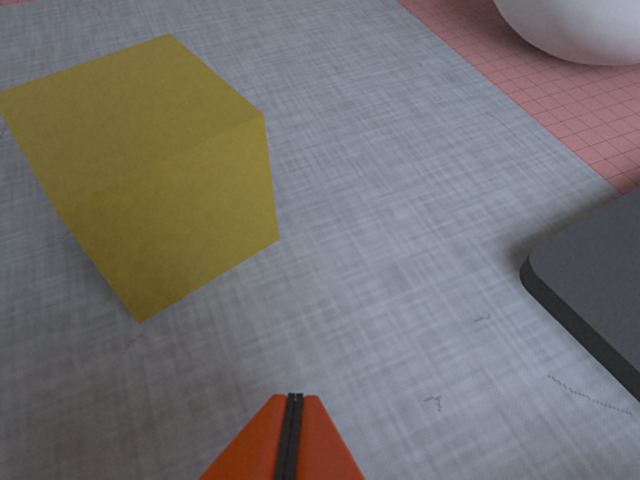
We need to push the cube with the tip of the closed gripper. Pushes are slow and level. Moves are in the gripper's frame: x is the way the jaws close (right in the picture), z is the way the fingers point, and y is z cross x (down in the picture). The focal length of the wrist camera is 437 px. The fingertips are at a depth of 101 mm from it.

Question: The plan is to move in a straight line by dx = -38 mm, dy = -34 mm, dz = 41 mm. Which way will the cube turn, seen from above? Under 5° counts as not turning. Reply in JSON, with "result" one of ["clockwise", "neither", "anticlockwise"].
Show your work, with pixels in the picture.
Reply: The push goes from (295, 413) to (183, 230).
In the picture, it goes mostly up.
The center of mass is at (154, 177). Projected to the push's height, it's at (162, 195).
The push's line passes through the center of mass.
Pushing up, through the center of mass, slides it with almost no turn.
Answer: {"result": "neither"}

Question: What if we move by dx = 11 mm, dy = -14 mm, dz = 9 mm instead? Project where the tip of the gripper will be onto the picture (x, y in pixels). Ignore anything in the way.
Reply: (345, 342)

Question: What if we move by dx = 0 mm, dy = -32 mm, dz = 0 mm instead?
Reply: (296, 281)
